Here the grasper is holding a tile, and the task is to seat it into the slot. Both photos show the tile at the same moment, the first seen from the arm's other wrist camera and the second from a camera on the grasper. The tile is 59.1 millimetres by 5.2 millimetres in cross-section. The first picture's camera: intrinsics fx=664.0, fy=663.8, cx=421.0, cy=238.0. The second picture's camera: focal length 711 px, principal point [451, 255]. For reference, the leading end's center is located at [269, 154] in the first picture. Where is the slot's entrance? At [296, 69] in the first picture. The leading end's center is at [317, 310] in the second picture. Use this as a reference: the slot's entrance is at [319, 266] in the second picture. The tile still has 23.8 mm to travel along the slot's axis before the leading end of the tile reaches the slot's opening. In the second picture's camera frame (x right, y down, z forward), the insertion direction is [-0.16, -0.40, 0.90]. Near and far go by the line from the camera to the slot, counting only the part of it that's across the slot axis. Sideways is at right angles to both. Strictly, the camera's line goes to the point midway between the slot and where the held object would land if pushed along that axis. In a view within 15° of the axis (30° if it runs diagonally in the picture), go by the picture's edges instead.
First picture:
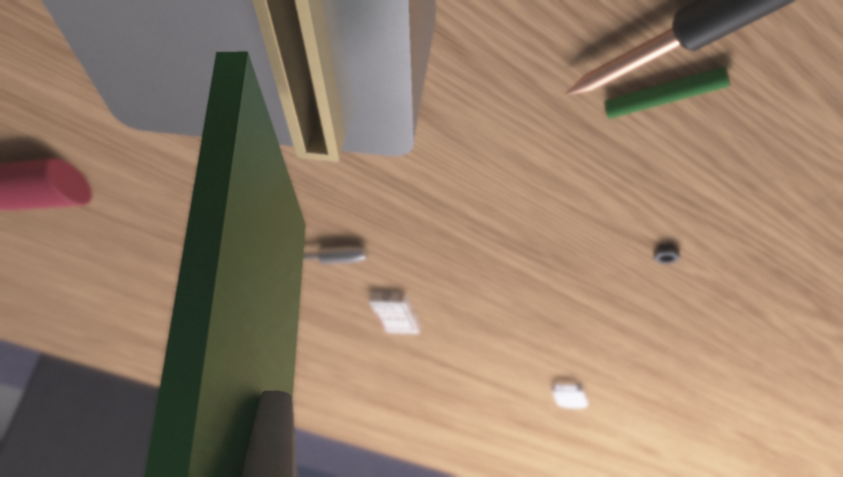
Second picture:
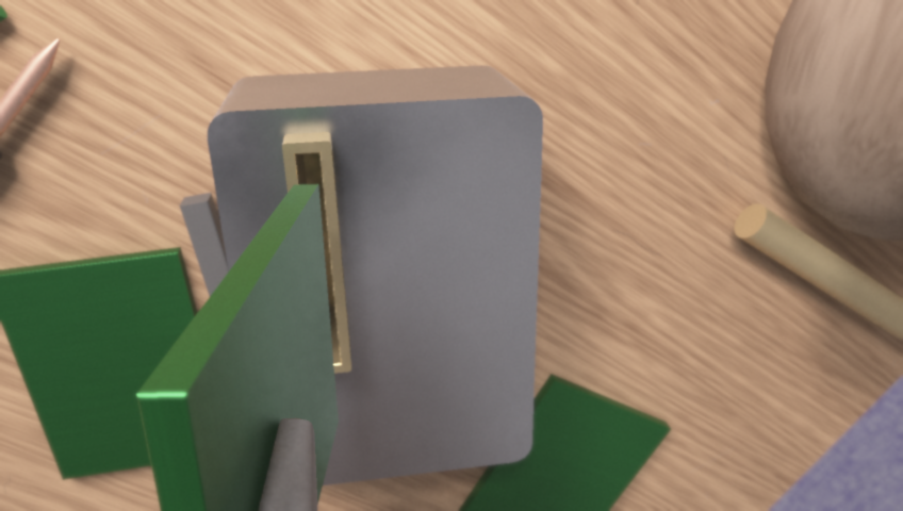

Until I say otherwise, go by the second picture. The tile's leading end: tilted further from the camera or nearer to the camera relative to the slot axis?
Further

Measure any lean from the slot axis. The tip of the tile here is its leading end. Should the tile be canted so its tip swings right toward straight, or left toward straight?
Left

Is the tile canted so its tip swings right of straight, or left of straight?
Right

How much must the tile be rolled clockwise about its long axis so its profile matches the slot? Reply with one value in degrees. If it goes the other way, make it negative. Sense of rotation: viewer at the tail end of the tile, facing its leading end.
-1

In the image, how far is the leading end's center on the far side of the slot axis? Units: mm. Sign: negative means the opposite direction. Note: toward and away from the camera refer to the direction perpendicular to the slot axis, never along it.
0.1
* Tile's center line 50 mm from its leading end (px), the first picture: [242, 400]
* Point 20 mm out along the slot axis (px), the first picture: [274, 139]
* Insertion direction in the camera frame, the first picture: [0.14, -0.85, 0.50]
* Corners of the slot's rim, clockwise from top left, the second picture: [294, 154], [319, 152], [340, 363], [319, 366]
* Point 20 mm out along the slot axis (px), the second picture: [318, 302]
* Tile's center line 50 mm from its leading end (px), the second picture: [265, 444]
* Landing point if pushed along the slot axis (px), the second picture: [319, 266]
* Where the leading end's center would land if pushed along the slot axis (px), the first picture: [297, 69]
